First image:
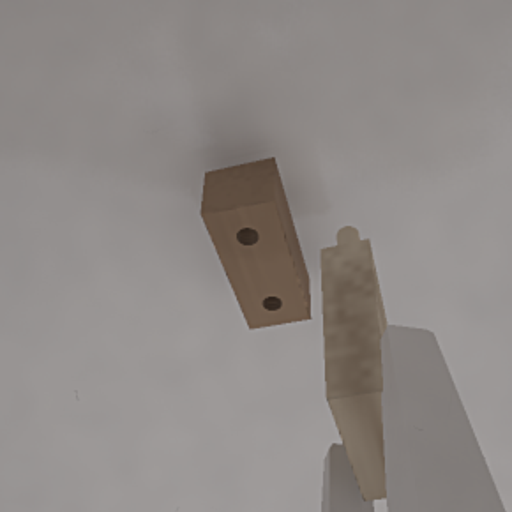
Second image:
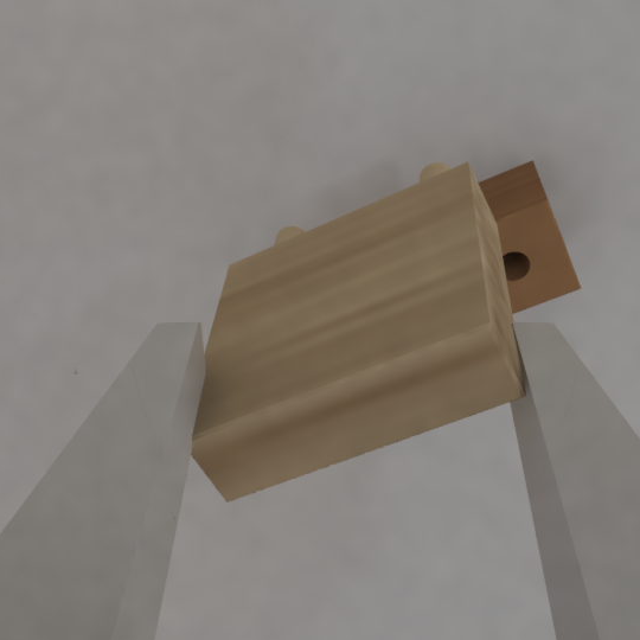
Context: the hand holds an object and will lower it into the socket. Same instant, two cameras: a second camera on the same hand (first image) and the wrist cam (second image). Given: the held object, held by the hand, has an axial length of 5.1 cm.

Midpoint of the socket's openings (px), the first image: (260,272)
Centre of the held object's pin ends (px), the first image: (357,273)
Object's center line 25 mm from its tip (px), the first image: (364,350)
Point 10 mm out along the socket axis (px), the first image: (259,299)
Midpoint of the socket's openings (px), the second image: (447,291)
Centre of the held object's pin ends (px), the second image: (363,208)
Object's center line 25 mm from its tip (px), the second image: (357,294)
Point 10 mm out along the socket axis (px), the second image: (451,322)
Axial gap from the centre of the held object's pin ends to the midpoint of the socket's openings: 12 mm
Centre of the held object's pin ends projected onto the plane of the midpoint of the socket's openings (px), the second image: (362,176)
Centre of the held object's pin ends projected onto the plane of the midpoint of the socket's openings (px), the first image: (354,240)

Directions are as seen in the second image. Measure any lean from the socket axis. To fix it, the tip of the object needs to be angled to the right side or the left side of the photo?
It needs to be angled to the left side.

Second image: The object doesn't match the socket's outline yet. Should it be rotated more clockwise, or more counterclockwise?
It should be rotated more clockwise.

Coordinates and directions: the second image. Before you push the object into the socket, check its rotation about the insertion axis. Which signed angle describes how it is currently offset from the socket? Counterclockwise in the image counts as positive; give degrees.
+2°

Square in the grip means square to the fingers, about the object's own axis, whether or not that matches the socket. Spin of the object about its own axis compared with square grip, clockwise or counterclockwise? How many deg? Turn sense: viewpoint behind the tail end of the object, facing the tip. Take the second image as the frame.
26° counterclockwise

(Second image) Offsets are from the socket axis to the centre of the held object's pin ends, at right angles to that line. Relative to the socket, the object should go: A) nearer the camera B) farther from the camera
B

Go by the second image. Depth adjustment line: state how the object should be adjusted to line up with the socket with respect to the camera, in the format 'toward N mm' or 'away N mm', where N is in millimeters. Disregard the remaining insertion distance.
away 23 mm

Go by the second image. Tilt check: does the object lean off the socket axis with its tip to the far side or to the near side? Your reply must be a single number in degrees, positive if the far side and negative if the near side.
-1

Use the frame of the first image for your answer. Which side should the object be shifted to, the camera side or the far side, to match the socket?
The far side, 9 mm.

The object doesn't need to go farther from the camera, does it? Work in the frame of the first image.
Yes, it does.
